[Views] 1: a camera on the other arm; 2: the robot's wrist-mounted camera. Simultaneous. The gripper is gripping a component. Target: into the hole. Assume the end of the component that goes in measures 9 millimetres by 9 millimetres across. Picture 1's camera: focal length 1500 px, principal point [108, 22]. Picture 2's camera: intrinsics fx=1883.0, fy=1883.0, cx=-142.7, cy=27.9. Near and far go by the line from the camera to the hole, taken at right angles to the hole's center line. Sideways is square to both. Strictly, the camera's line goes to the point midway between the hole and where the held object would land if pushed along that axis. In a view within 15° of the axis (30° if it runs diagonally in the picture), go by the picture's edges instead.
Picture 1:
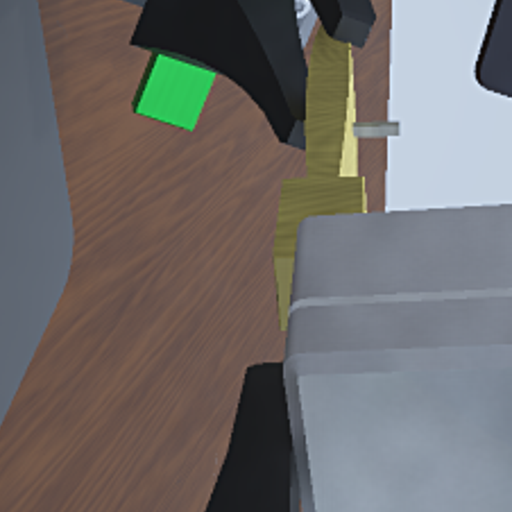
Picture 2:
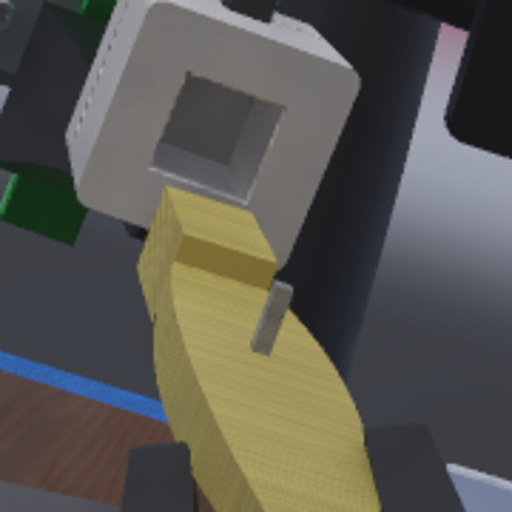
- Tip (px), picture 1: [320, 294]
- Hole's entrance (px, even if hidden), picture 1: [422, 311]
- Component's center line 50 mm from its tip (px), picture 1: [334, 96]
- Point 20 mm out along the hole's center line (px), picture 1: [417, 215]
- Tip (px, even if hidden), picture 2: [193, 238]
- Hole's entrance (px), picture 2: [217, 138]
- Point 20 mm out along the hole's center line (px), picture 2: [244, 190]
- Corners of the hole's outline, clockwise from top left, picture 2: [188, 74], [284, 108], [245, 201], [150, 167]
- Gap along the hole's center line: 2.3 mm
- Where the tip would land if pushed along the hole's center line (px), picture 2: [191, 232]
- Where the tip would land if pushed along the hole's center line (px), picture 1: [319, 306]
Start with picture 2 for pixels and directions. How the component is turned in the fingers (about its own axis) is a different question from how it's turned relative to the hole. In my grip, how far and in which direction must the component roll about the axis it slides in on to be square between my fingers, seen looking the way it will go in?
26° counterclockwise
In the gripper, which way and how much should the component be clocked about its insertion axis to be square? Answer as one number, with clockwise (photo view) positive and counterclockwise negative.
-26°
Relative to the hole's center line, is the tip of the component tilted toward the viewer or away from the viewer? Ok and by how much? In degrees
0°
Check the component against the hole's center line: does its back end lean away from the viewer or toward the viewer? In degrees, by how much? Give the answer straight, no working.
0°
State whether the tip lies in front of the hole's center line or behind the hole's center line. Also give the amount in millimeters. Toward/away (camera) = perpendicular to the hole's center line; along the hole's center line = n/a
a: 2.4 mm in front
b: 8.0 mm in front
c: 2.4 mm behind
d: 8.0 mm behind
d
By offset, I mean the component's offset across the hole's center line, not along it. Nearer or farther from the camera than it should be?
farther
